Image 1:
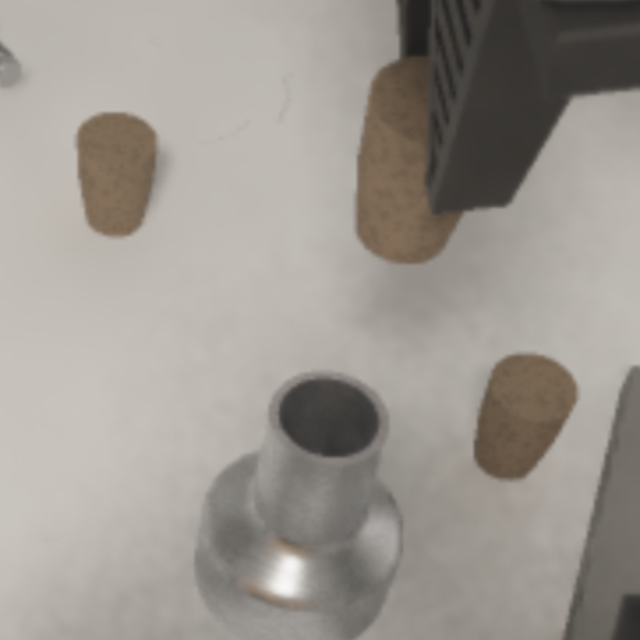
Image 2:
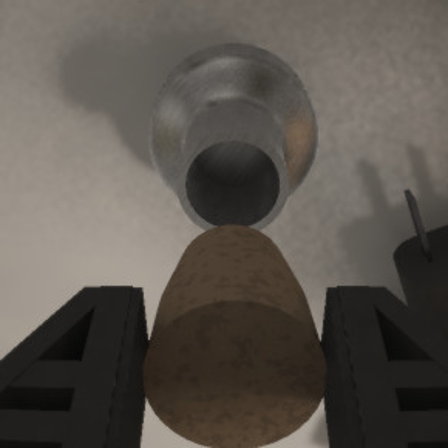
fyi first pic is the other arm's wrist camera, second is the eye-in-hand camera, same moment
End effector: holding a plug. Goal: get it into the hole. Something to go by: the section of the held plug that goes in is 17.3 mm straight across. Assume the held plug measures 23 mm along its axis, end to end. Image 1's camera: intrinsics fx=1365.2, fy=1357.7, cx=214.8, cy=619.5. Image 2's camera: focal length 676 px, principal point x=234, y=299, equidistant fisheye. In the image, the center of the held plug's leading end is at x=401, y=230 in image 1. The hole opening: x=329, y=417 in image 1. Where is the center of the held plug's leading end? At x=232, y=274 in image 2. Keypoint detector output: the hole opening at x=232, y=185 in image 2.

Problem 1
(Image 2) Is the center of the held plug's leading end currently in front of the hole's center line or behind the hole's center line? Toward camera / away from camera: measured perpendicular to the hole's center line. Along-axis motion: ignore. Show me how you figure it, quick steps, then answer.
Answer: Image 2: leading end at x=232, y=274, hole at x=232, y=185
Image 1: leading end at x=401, y=230, hole at x=329, y=417
Let g be the gap along the axis, d the offset away from image 2's camera, and s the offset to the right in image 2
s ≈ 0.0 mm
In image 2 it looks 11.3 mm out along the axis: 0.35 g + 0.94 d = 11.3
In image 1 it looks 28.9 mm out along the axis: 0.65 g - 0.21 d - 0.73 s = 28.9
Solving: g = 43.2 mm, d = -4.0 mm
=> in front
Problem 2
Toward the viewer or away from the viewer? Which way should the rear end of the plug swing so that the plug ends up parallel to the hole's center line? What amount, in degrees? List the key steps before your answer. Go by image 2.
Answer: If it were straight, the plug would be seen about 28° from end-on
It's seen about 27° from end-on
Its rear end leans 28 - 27 = 1° toward the viewer, so its leading end points away from the viewer
=> 1 degree away
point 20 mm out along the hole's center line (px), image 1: x=348, y=337
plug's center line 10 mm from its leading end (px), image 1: x=416, y=177
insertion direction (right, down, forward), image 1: [-0.09, 0.52, 0.85]
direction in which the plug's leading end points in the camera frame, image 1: [-0.10, 0.50, 0.86]
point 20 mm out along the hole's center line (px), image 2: x=232, y=228
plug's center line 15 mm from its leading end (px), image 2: x=233, y=337
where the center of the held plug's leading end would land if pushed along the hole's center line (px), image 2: x=233, y=166
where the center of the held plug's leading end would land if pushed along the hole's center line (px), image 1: x=350, y=417
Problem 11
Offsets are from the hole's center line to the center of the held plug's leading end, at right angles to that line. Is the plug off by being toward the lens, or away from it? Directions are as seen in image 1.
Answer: Away from the lens, 1.1 mm.
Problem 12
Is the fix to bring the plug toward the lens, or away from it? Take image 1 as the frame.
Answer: Toward the lens, 1.1 mm.
